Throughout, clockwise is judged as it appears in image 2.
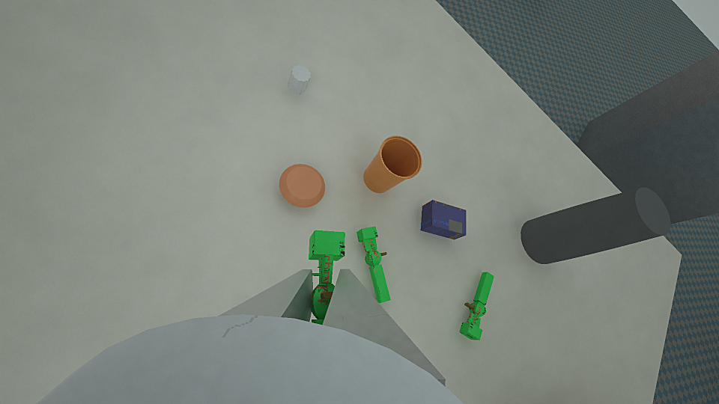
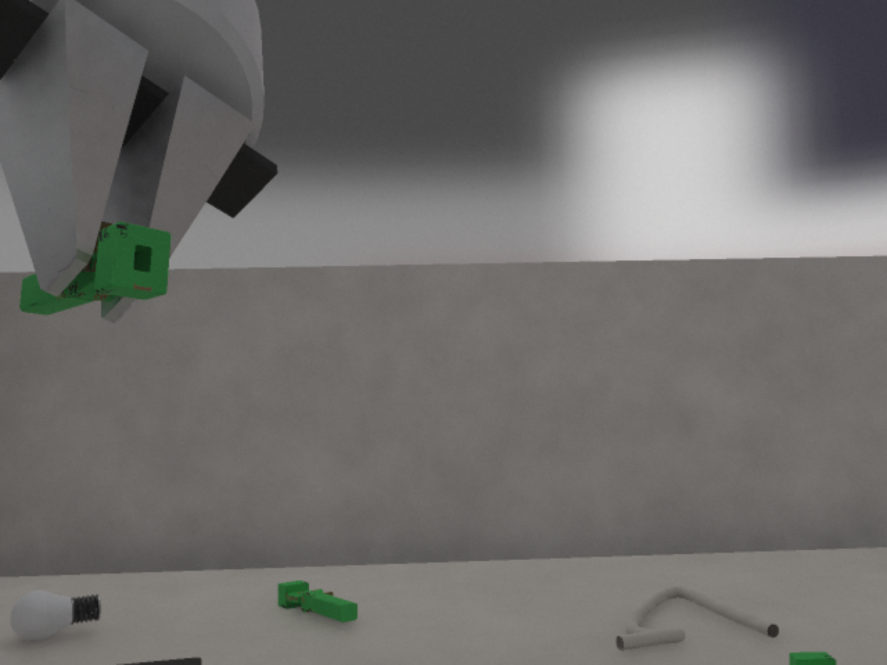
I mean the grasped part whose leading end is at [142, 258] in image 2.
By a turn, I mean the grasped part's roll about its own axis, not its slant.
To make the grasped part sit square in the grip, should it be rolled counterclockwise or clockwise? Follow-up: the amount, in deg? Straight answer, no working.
Clockwise, 18°
